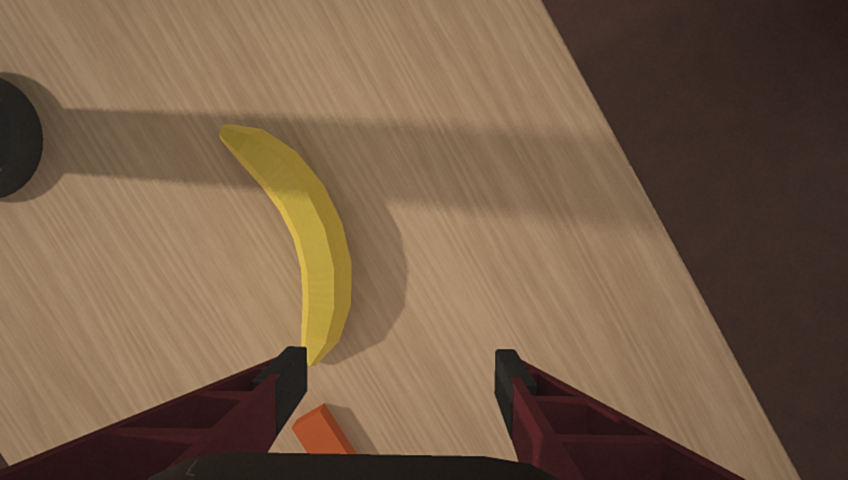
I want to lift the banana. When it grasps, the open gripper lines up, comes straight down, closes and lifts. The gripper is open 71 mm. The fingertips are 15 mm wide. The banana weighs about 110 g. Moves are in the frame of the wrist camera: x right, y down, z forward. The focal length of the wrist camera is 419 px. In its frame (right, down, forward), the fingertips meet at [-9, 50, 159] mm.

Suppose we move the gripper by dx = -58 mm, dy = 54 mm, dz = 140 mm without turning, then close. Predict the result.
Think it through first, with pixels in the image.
Open fingertips: [280, 384] and [379, 385]
Their height above the table: 11 mm
Way in: clear.
Between the pads: nothing. They close 8 mm to the side of it.
Answer: The fingers miss it, and close on air.
